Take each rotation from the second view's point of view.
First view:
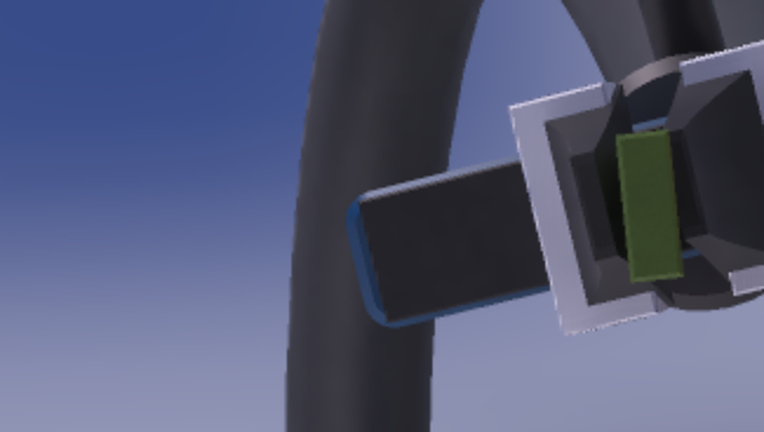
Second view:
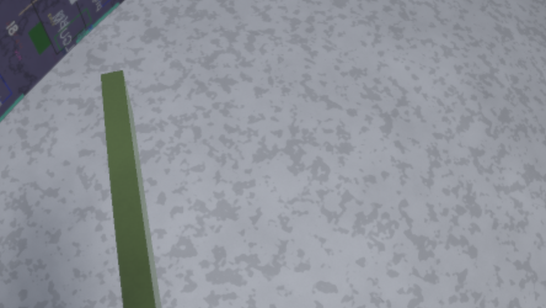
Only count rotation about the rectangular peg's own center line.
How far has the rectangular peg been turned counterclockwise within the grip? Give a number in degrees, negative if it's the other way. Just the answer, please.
7
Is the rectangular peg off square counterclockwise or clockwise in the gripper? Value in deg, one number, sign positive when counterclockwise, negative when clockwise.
7
